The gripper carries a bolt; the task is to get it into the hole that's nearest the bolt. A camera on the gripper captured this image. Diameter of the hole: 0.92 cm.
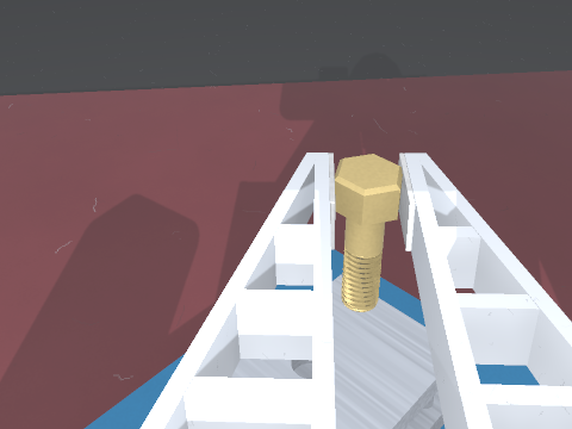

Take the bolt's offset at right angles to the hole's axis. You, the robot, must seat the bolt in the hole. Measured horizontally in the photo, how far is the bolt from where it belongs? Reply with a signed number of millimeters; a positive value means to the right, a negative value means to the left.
+11 mm
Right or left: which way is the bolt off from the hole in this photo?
It's off to the right.
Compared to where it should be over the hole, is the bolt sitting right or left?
right
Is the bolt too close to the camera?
Yes.
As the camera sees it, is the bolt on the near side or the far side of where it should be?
the near side
